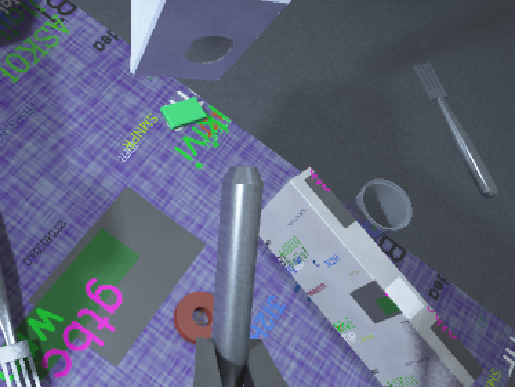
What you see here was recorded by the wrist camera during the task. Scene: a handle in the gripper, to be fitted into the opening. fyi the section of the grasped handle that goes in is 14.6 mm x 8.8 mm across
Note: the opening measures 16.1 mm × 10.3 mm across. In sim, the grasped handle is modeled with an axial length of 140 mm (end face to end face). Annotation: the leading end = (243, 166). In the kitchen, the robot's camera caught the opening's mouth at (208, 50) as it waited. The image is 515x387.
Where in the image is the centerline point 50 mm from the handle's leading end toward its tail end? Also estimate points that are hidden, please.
(229, 347)

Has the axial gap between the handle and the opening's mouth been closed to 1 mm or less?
no

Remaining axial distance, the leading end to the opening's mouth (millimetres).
27.2 mm

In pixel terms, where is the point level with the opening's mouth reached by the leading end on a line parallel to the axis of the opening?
(246, 55)

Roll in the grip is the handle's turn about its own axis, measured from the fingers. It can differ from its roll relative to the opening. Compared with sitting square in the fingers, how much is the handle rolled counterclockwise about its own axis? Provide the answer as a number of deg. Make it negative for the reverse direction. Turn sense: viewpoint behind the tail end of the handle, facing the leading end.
-9

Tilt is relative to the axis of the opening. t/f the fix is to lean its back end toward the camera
true

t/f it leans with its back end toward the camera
false

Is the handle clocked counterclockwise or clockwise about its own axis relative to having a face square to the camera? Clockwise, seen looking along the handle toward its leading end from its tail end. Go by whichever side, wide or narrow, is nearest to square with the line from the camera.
clockwise

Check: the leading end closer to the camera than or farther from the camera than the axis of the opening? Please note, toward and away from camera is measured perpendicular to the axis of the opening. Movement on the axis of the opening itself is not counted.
farther

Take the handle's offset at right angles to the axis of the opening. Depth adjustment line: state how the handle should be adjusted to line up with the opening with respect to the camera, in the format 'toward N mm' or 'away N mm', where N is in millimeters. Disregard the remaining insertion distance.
toward 4.2 mm

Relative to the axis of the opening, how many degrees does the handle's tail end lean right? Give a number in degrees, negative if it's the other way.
-2
